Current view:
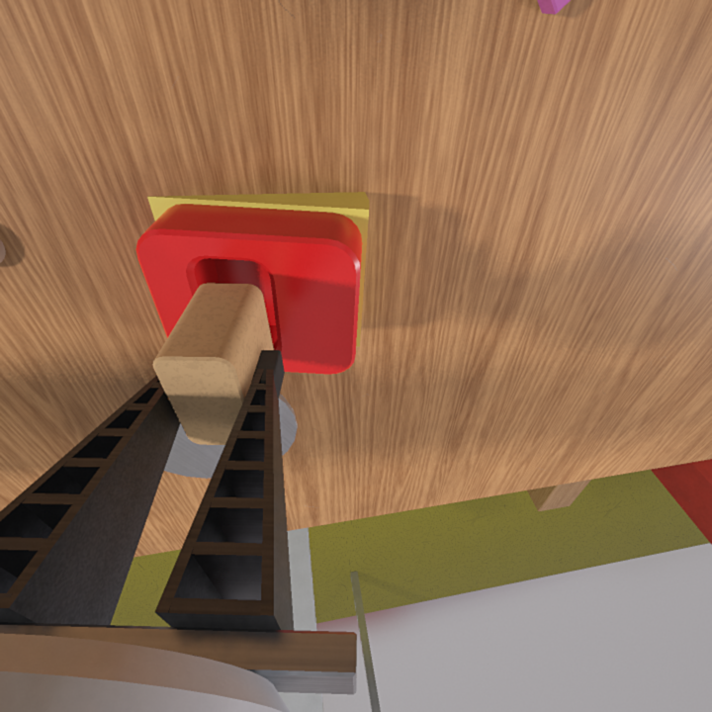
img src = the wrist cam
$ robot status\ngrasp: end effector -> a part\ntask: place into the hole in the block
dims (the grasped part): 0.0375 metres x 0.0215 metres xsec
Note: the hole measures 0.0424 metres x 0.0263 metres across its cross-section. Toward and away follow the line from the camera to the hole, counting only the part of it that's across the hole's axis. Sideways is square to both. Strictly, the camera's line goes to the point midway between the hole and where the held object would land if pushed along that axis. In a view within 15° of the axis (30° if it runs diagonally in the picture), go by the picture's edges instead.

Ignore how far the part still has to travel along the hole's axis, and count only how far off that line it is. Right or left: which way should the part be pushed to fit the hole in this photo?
It should be pushed to the left.

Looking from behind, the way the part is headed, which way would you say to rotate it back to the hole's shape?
Clockwise.

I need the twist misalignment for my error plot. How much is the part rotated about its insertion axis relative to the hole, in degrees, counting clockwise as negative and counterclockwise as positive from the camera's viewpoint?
3°

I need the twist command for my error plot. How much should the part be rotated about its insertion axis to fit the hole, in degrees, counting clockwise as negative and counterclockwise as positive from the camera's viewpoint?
-3°
